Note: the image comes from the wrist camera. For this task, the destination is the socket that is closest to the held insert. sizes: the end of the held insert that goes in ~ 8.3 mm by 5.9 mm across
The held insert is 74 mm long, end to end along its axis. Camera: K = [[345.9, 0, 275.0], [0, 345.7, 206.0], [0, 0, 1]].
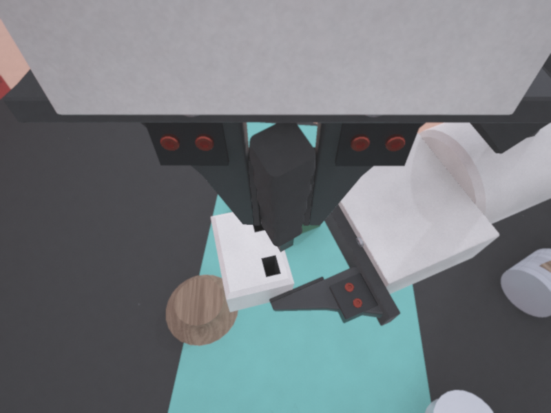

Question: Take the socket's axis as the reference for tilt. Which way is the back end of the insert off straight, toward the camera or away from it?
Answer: Toward the camera, by 10°.
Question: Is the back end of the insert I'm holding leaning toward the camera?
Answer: Yes.
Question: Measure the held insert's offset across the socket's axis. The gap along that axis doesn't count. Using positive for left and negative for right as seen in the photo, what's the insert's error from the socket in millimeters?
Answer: -3.4 mm
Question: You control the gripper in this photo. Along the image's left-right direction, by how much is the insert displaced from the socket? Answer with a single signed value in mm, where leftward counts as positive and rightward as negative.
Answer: -3.4 mm
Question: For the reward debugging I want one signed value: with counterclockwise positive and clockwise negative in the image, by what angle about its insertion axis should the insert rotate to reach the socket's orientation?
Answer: -15°
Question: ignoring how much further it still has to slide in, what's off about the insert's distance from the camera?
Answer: it's too far
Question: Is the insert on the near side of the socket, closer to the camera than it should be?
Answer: No
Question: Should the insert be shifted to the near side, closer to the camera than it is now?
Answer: Yes
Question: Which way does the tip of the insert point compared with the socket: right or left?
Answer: Right
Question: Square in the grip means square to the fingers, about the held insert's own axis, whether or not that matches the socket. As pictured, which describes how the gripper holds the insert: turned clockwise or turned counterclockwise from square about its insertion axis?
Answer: It's held turned counterclockwise from square.
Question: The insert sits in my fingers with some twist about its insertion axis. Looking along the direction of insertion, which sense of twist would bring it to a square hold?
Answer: Clockwise
